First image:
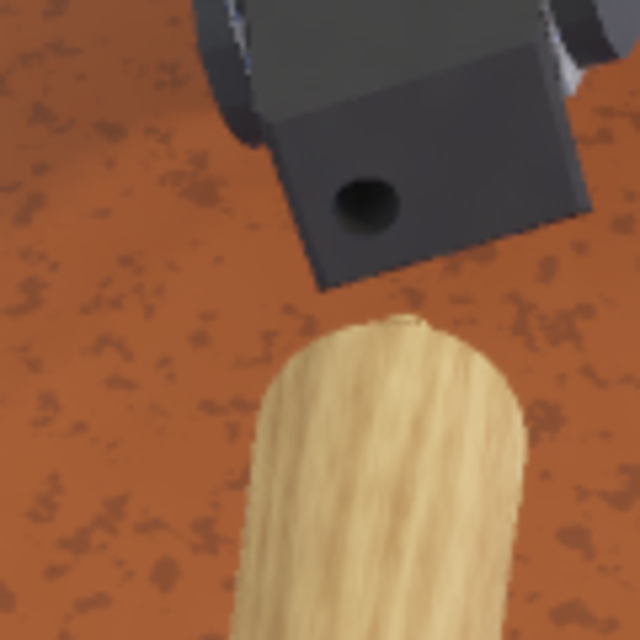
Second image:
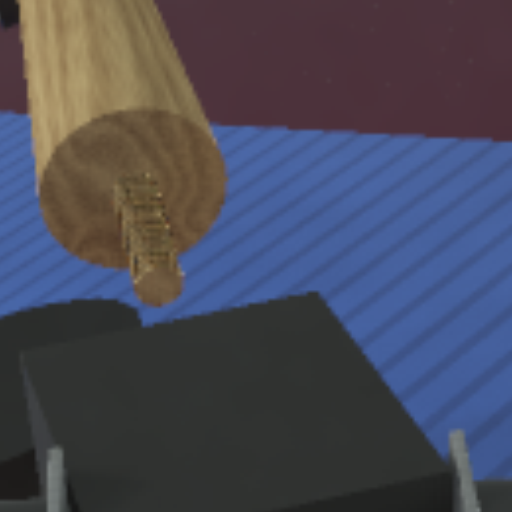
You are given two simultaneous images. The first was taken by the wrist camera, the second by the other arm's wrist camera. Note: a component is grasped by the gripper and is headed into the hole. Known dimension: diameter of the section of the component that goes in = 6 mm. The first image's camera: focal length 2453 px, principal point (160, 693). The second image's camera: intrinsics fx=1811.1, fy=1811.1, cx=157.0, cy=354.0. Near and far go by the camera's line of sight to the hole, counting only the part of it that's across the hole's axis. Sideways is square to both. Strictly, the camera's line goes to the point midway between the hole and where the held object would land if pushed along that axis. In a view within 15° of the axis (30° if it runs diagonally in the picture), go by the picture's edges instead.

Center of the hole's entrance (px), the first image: (366, 207)
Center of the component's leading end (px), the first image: (403, 341)
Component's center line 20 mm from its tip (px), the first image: (389, 443)
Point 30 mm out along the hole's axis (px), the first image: (389, 374)
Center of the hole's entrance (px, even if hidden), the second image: (248, 420)
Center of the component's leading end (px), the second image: (159, 287)
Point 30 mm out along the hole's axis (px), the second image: (175, 295)
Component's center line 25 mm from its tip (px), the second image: (128, 170)
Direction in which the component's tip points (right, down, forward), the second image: [0.15, 0.61, -0.78]
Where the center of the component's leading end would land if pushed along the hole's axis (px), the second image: (226, 405)
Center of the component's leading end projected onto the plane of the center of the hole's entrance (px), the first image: (379, 183)
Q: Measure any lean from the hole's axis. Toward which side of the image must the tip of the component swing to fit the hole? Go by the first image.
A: Left
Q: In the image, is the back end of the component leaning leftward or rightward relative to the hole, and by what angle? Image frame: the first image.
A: Leftward, 7°
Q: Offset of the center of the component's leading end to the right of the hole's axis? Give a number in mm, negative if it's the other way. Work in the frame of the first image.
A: +2
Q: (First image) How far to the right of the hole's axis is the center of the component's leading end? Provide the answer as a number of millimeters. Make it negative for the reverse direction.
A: +2
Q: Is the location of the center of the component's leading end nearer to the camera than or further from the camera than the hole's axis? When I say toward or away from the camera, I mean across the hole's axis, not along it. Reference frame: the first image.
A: Nearer
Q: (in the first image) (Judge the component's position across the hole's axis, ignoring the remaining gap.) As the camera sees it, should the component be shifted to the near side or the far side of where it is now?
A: the far side
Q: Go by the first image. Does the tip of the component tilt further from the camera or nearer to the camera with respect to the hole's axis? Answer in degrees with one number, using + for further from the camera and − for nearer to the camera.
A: +9
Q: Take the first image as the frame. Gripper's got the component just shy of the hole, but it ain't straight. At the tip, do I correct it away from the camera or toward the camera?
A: Toward
